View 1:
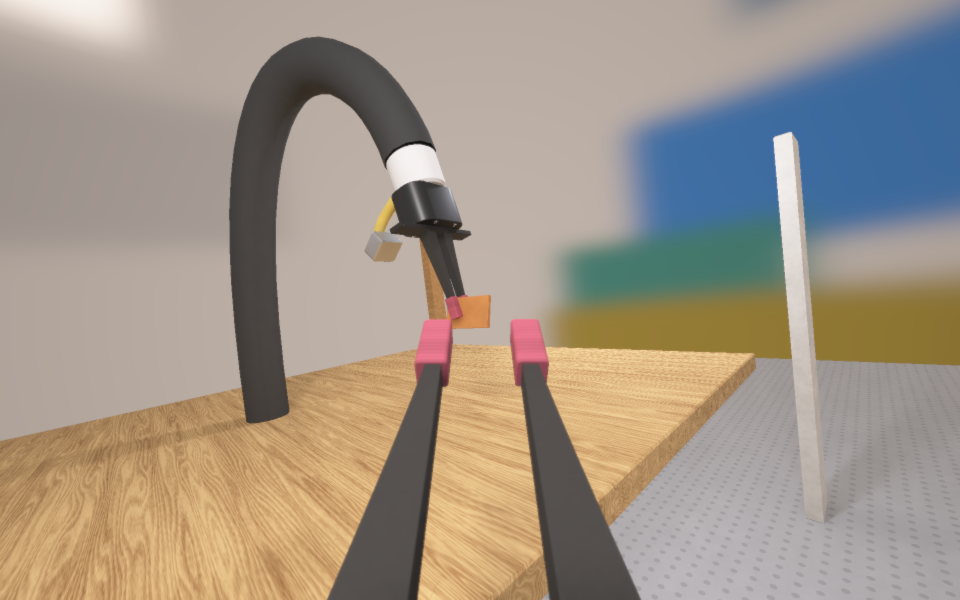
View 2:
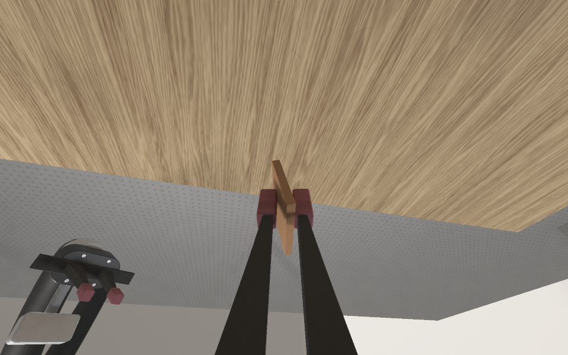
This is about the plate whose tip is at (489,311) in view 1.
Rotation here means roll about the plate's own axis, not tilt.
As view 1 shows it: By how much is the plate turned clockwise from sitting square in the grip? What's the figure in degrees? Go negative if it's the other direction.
+14

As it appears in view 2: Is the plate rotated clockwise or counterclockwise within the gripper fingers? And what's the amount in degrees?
counterclockwise, 14°
